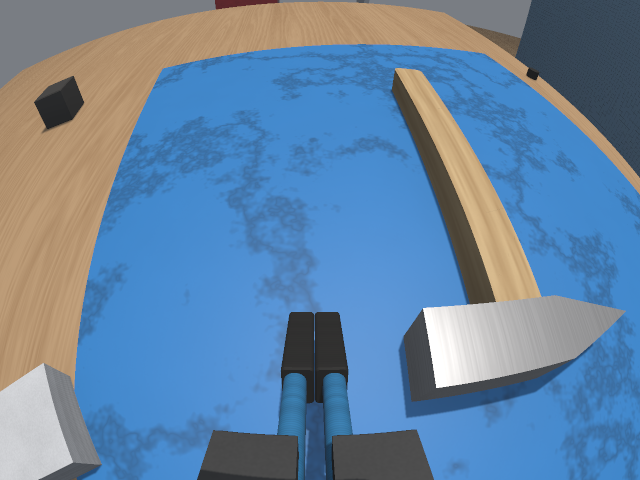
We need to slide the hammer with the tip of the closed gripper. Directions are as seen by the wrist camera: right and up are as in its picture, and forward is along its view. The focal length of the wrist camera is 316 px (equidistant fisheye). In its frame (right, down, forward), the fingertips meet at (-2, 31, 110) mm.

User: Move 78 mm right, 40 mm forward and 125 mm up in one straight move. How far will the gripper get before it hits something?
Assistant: All the way

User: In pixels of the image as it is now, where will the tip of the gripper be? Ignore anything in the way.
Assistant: (454, 72)

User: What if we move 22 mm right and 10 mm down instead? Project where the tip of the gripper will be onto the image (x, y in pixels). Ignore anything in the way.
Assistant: (374, 352)

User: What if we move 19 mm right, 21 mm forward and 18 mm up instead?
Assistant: (360, 272)

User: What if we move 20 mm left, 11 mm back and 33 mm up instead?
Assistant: (249, 234)

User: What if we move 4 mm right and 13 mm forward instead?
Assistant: (326, 318)
